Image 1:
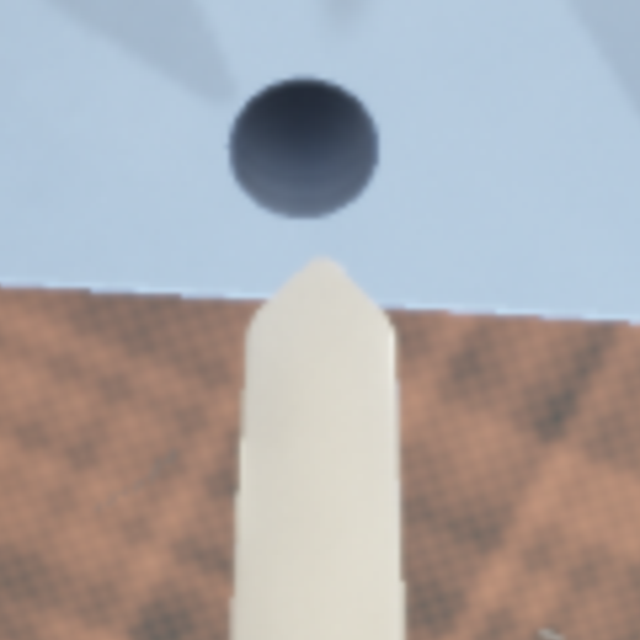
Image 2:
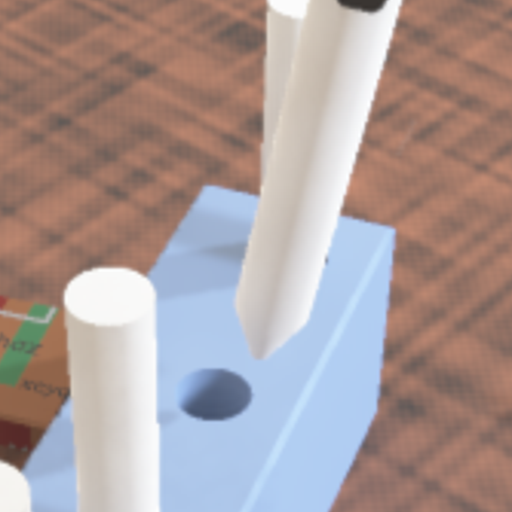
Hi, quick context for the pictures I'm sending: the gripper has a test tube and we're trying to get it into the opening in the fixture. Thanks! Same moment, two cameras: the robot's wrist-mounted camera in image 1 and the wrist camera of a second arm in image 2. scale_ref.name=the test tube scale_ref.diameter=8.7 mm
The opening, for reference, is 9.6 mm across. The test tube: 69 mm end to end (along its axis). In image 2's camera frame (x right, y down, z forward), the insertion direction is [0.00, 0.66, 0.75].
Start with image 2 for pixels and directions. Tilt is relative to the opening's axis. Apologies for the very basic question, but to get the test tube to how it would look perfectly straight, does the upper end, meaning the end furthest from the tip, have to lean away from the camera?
Yes

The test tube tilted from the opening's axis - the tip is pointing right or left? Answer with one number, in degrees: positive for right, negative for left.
-9

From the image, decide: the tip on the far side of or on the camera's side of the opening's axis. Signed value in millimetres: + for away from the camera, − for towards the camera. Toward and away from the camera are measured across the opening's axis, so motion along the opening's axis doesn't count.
-0.5

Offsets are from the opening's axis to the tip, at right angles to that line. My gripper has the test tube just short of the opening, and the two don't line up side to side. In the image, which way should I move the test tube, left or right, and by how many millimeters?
Left, 5.4 mm

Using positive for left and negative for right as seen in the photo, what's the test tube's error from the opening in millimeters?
-5.4 mm
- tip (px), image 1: (321, 272)
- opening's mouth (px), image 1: (303, 149)
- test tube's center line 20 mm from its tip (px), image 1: (319, 471)
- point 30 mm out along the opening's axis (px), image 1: (318, 349)
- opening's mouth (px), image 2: (213, 394)
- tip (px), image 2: (259, 353)
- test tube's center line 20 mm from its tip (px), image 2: (292, 229)
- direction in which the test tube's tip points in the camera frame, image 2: [-0.15, 0.59, 0.80]
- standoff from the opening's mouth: 7.2 mm
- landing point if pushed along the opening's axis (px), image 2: (257, 398)
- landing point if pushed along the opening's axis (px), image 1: (318, 228)
